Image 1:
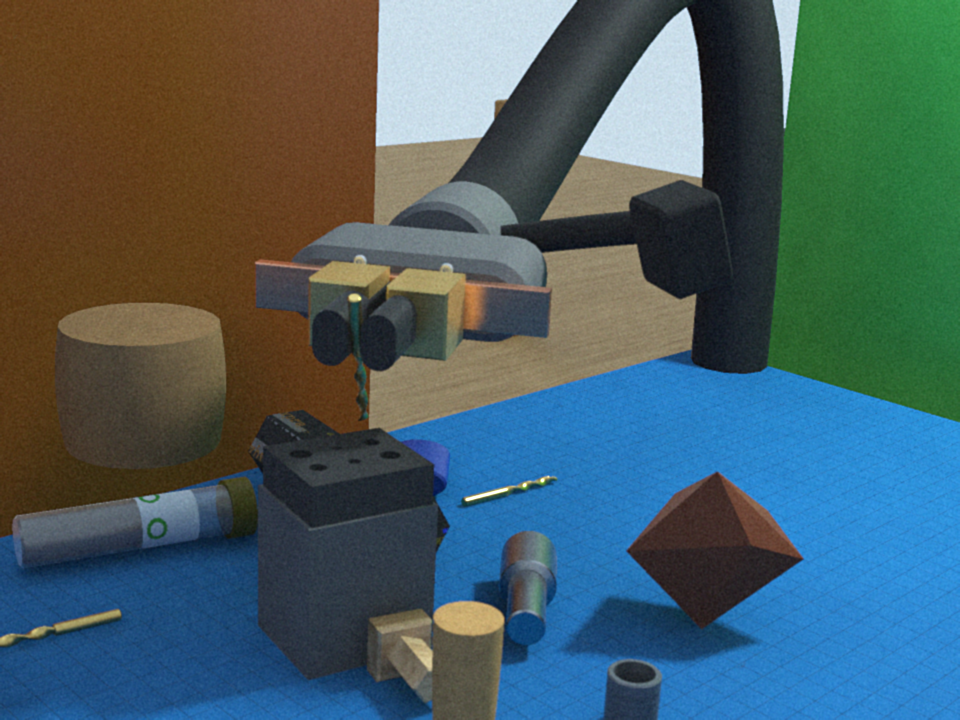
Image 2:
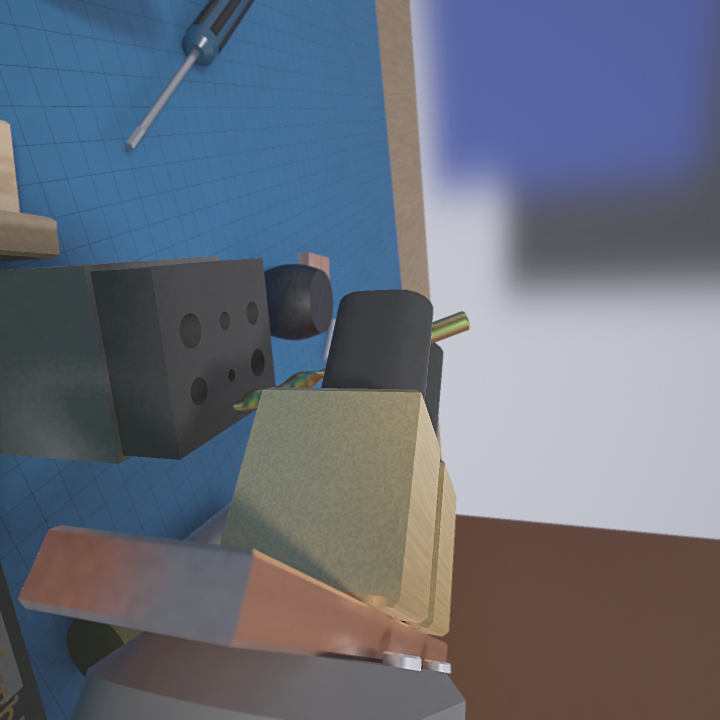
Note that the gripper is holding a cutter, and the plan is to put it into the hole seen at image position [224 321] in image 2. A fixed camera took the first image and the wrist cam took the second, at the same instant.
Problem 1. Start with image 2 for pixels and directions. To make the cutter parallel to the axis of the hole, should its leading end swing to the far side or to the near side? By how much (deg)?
far side, 10°

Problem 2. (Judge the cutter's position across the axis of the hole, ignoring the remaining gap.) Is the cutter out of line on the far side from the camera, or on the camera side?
On the camera side, 8 mm.

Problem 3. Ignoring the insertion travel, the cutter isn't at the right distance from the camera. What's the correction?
Move it farther from the camera.
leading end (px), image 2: x=236, y=405

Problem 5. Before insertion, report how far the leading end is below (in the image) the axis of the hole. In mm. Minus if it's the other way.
20

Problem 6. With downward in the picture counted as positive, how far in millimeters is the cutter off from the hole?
+20 mm
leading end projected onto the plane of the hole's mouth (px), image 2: x=205, y=404
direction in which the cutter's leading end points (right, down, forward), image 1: [0.00, 0.77, 0.64]
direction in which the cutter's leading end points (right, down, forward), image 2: [-0.93, 0.35, 0.12]
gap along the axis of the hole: 8 mm

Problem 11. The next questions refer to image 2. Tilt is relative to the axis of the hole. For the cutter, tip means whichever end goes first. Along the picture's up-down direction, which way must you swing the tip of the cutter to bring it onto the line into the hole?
Upward
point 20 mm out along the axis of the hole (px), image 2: x=299, y=319
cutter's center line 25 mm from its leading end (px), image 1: x=359, y=365
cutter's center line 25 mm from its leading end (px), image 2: x=338, y=367
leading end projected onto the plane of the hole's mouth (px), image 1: x=362, y=439
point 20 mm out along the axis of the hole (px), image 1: x=355, y=406
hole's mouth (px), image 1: x=354, y=461
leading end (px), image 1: x=363, y=418

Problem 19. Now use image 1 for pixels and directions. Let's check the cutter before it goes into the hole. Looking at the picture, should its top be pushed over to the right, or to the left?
Right

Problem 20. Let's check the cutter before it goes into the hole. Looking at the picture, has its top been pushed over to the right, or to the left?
Left
